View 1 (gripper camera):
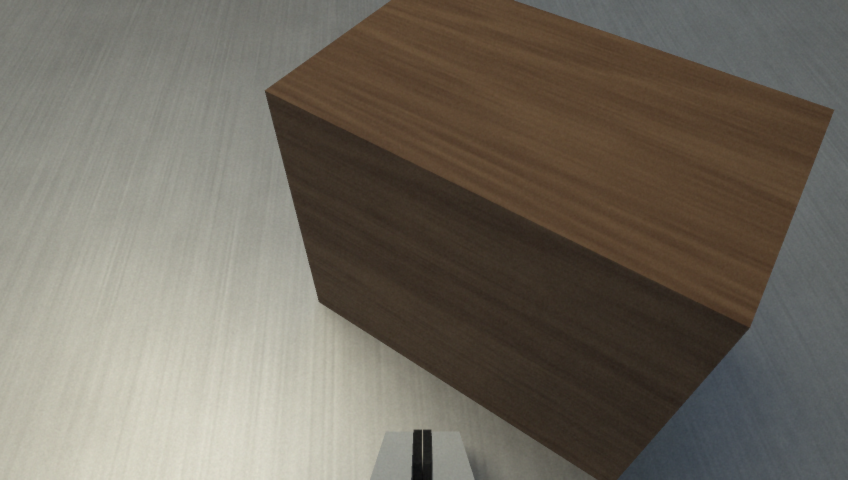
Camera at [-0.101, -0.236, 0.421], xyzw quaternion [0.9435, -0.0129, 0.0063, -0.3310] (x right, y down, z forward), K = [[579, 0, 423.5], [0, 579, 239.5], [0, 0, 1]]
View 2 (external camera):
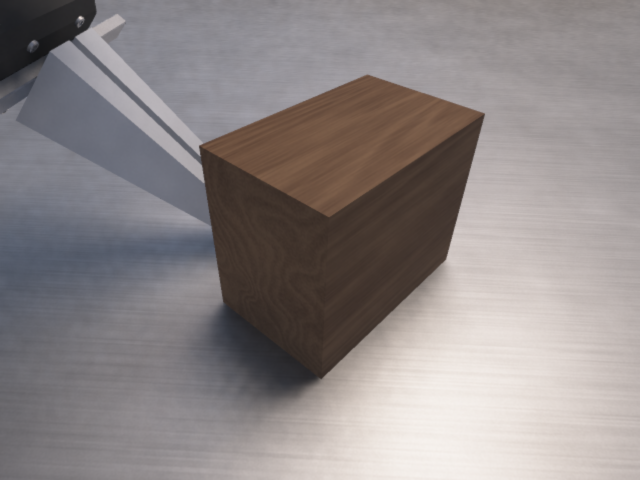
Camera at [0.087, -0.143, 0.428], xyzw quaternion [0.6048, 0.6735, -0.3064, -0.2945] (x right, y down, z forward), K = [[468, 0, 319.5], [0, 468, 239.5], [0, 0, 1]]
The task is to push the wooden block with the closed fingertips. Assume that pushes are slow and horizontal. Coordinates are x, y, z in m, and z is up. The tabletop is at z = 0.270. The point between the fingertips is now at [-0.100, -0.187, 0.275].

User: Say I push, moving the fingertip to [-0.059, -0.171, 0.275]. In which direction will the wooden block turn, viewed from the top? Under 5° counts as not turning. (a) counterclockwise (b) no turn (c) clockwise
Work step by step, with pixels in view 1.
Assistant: The push goes from [422, 451] to [573, 386].
In view 1, it goes mostly right.
The center of mass is at [519, 227]. Projected to the push's height, it's at [504, 300].
The push's line passes below the center of mass.
Pushing right, below the center of mass, turns it counterclockwise.
Answer: a
